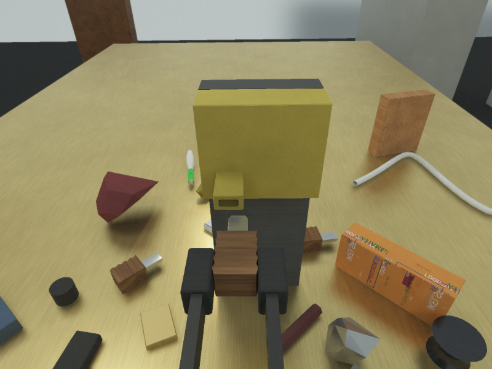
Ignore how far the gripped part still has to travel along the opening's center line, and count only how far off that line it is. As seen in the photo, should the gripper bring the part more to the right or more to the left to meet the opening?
It should bring it more to the left.
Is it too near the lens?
No
